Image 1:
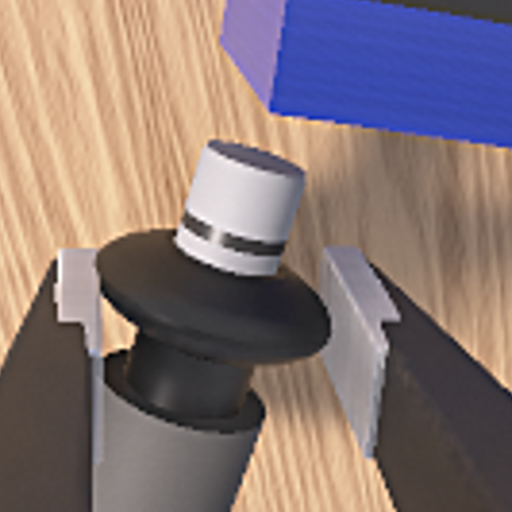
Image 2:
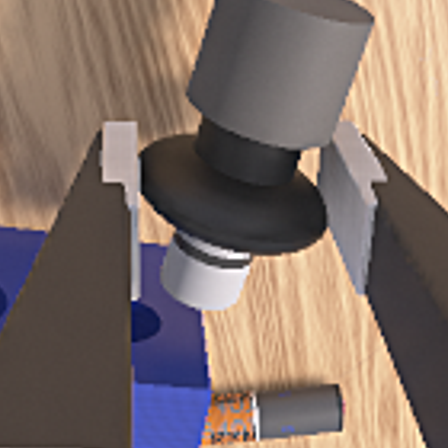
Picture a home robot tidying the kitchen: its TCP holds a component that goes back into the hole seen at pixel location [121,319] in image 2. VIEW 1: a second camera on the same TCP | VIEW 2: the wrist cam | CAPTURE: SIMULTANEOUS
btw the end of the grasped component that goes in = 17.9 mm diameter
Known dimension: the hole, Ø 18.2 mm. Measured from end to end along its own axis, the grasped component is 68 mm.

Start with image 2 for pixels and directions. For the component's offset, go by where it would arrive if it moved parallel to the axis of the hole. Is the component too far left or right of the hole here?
right

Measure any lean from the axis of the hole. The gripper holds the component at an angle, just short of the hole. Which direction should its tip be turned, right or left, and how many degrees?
Right, 8.0 degrees

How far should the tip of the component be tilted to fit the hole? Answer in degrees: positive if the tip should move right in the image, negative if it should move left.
+8.0°
